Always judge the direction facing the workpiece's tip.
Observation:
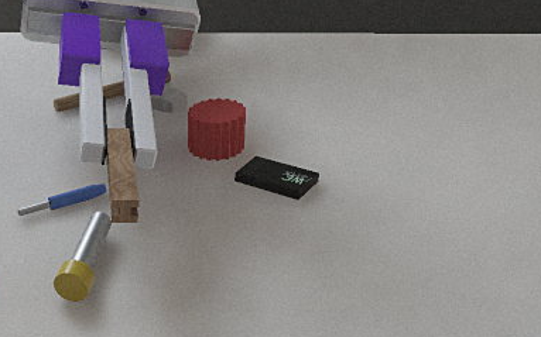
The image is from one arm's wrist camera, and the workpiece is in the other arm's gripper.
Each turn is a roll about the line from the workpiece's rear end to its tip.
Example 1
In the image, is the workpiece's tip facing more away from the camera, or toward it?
Toward
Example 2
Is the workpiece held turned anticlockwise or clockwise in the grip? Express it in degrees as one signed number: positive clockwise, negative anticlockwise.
-7.5
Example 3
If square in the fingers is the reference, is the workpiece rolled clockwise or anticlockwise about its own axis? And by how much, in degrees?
Anticlockwise, 7.5°
